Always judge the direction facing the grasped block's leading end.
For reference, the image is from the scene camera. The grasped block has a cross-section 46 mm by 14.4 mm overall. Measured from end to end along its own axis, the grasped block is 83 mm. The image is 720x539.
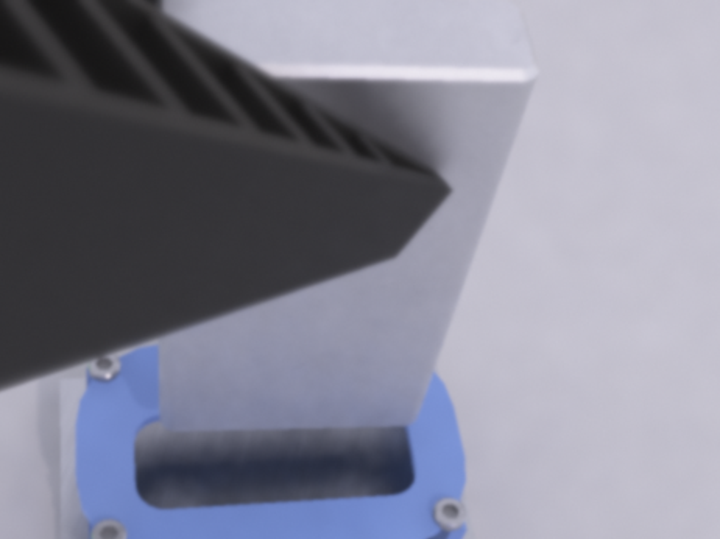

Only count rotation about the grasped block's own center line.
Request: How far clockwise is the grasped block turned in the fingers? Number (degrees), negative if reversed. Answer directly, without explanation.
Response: -29
